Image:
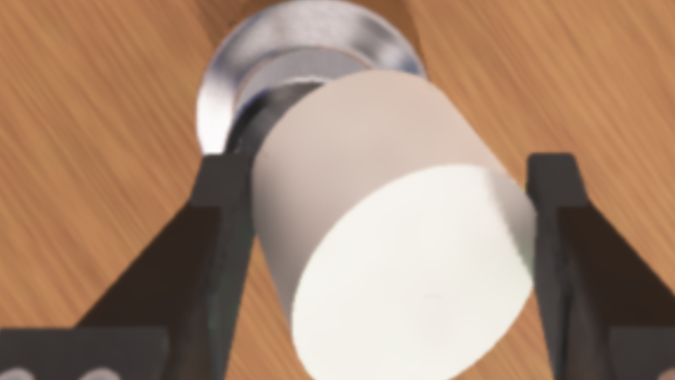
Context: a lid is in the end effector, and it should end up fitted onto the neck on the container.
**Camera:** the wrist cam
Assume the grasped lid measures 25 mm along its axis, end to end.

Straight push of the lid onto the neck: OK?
No. Tilt the lid's tail end 21 degrees to the left and 13 degrees toward the viewer, pivoting on its leading end. Shift the lid 0.83 cm to the left and 0.28 cm away from the viewer. Then push it straight on.
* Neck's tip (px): [308, 166]
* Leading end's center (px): [359, 171]
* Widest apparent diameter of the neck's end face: 173 px
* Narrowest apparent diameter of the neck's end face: 169 px
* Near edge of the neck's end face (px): [314, 81]
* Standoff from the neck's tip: 0.75 cm
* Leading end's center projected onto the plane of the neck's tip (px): [359, 152]
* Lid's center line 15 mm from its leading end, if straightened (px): [359, 216]
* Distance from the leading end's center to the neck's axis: 0.87 cm
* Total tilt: 24 degrees
